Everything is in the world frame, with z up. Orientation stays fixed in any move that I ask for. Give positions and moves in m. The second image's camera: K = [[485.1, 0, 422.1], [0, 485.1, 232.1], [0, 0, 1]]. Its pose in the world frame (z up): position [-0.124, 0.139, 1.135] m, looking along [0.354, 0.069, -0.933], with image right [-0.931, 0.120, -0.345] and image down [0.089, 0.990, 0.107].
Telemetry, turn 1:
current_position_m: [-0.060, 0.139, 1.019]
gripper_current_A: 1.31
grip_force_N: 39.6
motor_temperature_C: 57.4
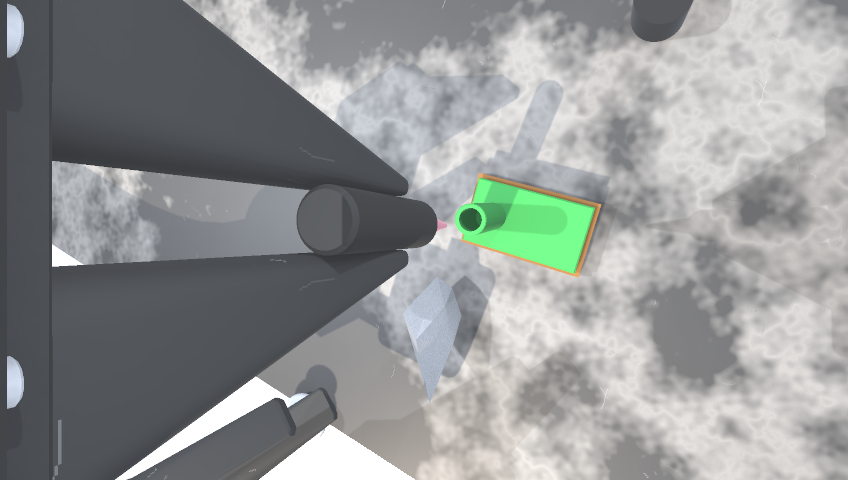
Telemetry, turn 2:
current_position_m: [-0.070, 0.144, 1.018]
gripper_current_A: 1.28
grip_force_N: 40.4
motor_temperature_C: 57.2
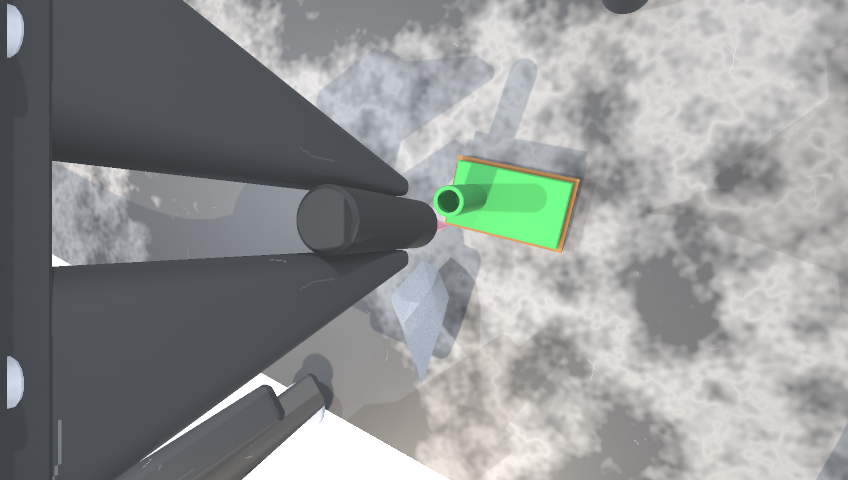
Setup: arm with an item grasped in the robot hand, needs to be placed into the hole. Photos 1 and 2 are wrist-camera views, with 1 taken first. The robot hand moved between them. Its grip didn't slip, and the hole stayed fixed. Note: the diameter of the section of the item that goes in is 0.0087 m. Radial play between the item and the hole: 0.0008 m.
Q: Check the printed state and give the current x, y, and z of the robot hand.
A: [-0.070, 0.144, 1.018]
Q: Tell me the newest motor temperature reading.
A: 57.2 C
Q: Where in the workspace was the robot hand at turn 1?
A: [-0.060, 0.139, 1.019]
